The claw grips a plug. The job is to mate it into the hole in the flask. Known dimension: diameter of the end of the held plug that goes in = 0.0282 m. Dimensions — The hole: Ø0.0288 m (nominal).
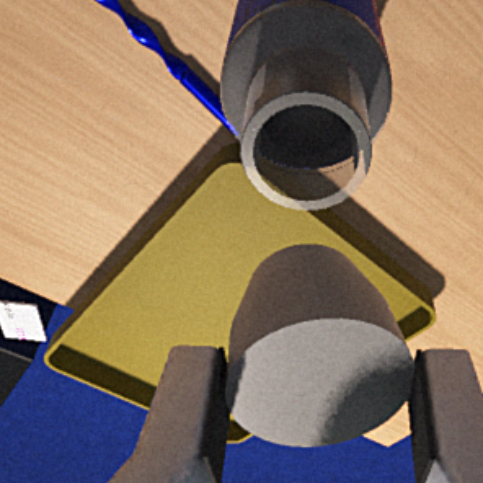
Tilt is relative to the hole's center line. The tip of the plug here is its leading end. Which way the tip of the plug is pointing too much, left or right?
It points too much to the left.

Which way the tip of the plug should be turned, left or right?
It should be turned to the right.

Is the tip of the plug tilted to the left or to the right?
The tip is tilted to the left.

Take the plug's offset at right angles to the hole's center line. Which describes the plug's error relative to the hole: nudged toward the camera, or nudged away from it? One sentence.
It's nudged toward the camera.

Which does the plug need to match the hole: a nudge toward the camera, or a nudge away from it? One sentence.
It needs a nudge away from the camera.

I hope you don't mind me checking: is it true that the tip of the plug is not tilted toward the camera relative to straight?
Yes

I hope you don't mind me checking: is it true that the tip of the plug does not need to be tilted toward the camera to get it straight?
No
